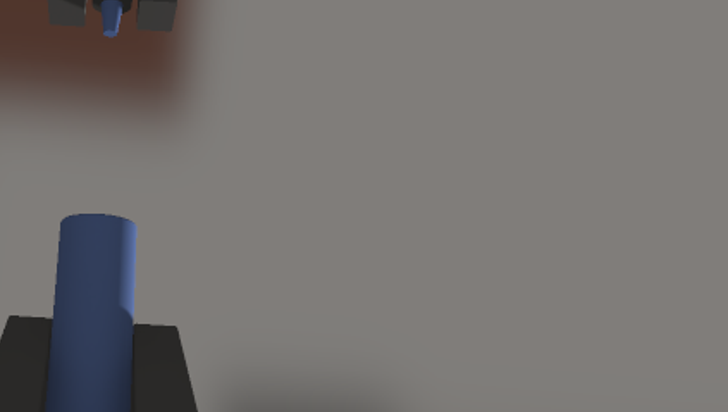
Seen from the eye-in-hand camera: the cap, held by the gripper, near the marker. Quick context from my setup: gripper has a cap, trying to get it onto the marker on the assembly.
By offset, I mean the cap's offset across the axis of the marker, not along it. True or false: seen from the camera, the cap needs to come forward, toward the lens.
False
